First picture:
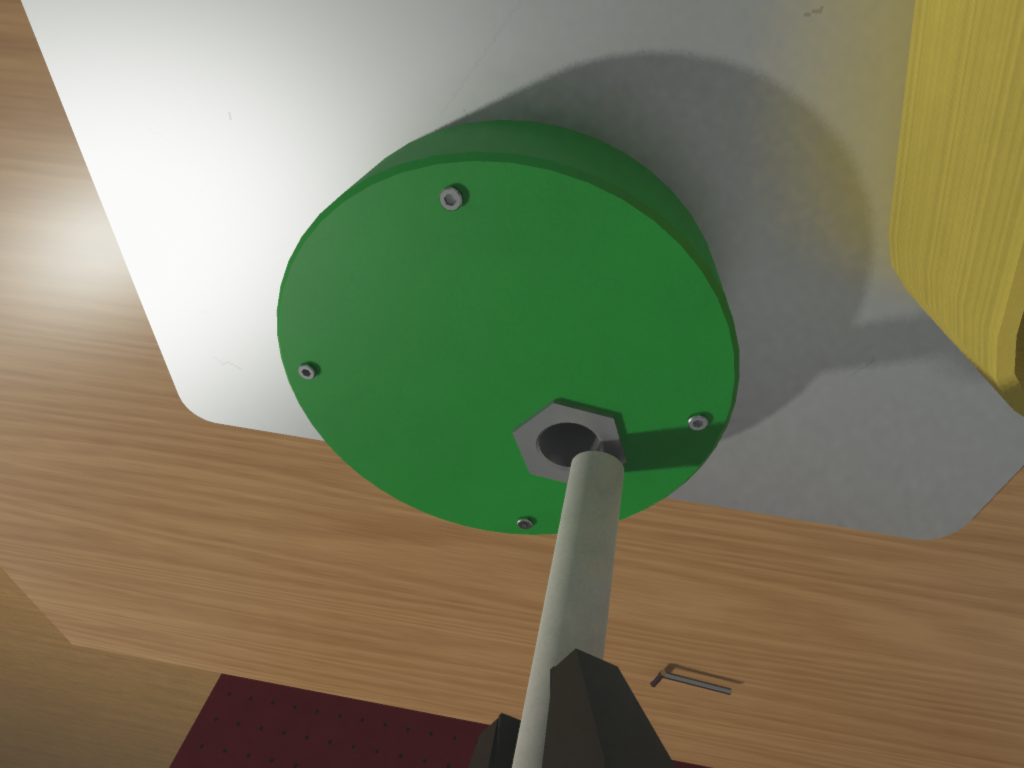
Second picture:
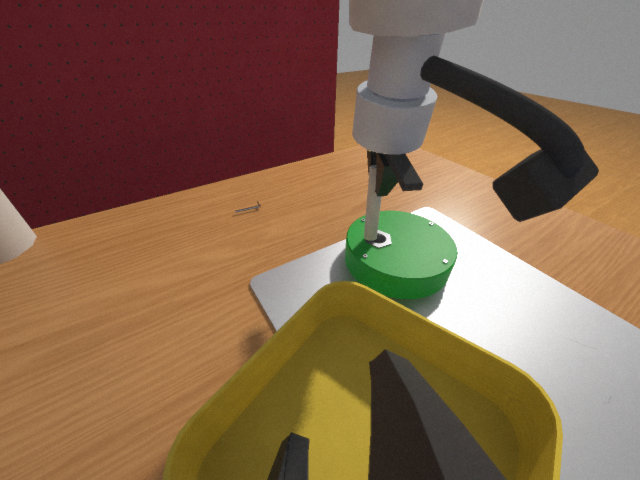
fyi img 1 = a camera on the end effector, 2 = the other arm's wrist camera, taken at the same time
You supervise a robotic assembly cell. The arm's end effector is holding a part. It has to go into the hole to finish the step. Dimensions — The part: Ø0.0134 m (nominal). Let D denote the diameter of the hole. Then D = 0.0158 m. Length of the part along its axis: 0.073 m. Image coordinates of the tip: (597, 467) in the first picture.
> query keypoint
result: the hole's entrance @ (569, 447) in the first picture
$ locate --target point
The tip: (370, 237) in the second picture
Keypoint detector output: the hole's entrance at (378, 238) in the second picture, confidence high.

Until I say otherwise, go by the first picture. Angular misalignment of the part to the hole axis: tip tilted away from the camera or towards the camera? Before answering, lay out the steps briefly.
Tip at (597, 467)
30 mm back along its center line: (580, 578)
If it were straight, that would be at (593, 570)
The difference has a component of 10.4 px away from the camera
At about 2.71 px/mm, that's 10.4 / 2.71 = 3.8 mm
Its rear end leans asin(3.8 / 30) = 7° that way, so its tip points towards the camera
Answer: Towards

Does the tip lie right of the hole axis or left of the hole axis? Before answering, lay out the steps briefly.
Tip at (597, 467), hole at (569, 447)
Gap along the axis ≈ 2.1 mm
Pushed straight in, it lands at (597, 461)
Its miss has a component of 29.4 px right
Scale that way ≈ 3.93 px/mm
Offset = 29.4 / 3.93 = 7.5 mm
Answer: Right

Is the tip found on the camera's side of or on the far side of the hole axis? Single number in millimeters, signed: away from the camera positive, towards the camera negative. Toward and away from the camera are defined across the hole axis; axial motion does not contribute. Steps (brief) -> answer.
The first picture: tip at (597, 467), hole at (569, 447)
The second picture: tip at (370, 237), hole at (378, 238)
Let g be the gap along the axis, d the offset away from the first picture's camera, and s the offset to the right in the first picture
s ≈ 7.5 mm
In the first picture it looks 4.2 mm out along the axis: 0.7 g + 0.72 d - 0.03 s = 4.2
In the second picture it looks -7.8 mm across the axis (right is positive): -0.8 d - 0.59 s = -7.8
Solving: g = 2.0 mm, d = 4.2 mm
Answer: 4.2

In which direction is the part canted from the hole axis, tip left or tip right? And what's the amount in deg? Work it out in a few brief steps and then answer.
Tip at (597, 467)
30 mm back along its center line: (580, 578)
If it were straight, that would be at (593, 570)
The difference has a component of 12.4 px left
At about 4.72 px/mm, that's 12.4 / 4.72 = 2.6 mm
Its rear end leans asin(2.6 / 30) = 5° that way, so its tip points right
Answer: Right, 5°
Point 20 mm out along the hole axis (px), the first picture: (563, 509)
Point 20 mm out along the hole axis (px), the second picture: (380, 222)
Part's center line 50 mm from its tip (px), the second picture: (374, 191)
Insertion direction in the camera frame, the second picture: [0.00, 0.77, 0.63]
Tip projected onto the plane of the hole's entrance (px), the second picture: (370, 238)

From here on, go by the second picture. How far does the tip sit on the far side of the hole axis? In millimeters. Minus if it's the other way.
-3.4
